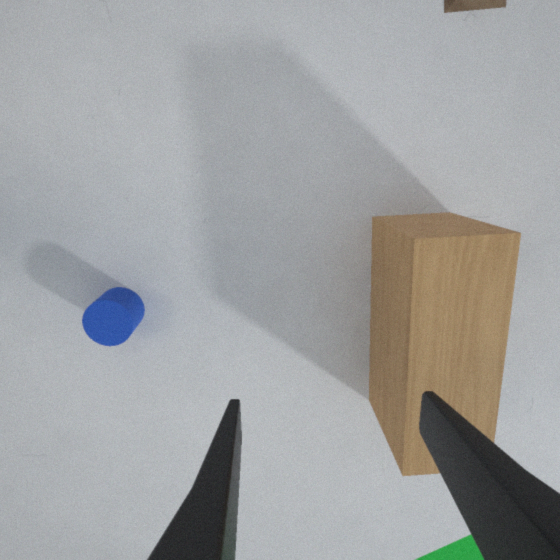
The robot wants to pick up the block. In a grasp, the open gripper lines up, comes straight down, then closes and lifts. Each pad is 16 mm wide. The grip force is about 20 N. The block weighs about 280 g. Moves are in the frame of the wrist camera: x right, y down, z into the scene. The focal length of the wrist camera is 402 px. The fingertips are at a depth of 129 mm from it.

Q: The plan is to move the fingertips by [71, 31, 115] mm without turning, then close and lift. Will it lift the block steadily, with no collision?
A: Yes

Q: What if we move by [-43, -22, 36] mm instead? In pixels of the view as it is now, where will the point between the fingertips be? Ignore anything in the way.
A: [214, 330]

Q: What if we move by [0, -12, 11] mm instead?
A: [327, 370]

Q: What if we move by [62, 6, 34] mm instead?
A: [474, 401]

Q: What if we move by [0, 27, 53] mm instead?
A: [316, 435]

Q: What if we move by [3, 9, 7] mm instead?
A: [336, 434]

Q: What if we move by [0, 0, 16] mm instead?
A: [325, 400]

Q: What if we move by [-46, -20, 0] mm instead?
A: [189, 353]

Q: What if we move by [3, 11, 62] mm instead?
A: [321, 393]
